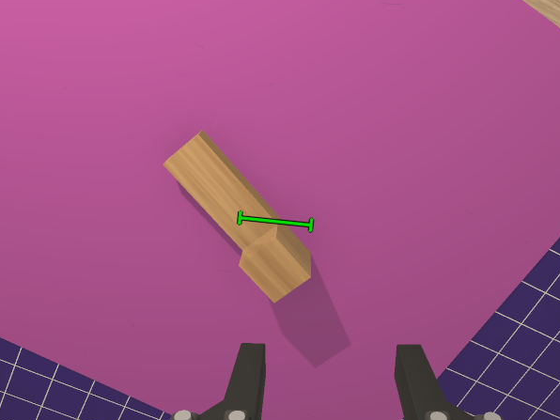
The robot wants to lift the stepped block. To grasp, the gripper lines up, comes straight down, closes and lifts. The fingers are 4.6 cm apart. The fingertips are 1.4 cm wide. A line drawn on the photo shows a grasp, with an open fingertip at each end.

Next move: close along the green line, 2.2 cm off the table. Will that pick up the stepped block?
No.
